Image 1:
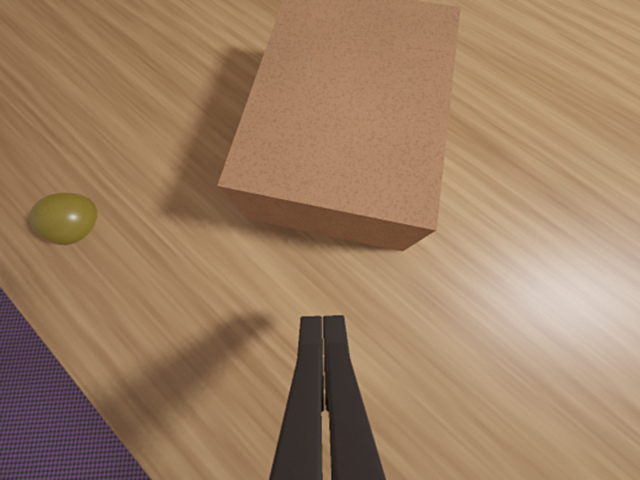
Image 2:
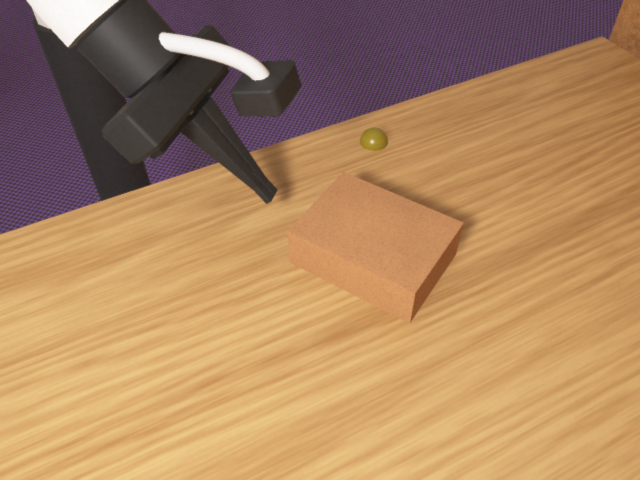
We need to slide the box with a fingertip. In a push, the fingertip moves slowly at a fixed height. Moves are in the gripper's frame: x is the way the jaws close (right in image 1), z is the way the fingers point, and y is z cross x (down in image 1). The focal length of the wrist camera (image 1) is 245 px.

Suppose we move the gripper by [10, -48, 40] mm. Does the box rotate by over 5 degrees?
No.
